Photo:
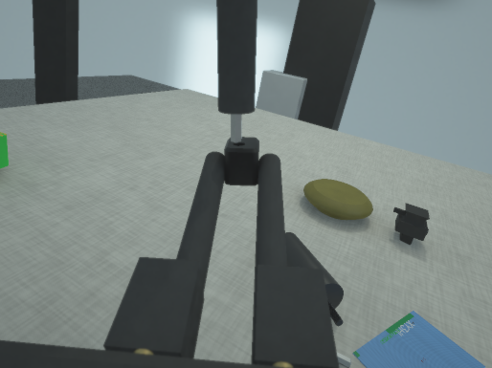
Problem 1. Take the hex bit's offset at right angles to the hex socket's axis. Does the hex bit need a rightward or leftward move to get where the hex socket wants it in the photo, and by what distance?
Rightward, 1.5 mm

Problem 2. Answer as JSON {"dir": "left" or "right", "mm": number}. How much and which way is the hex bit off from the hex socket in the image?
{"dir": "left", "mm": 1.5}

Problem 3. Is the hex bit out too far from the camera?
No

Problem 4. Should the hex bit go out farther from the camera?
Yes
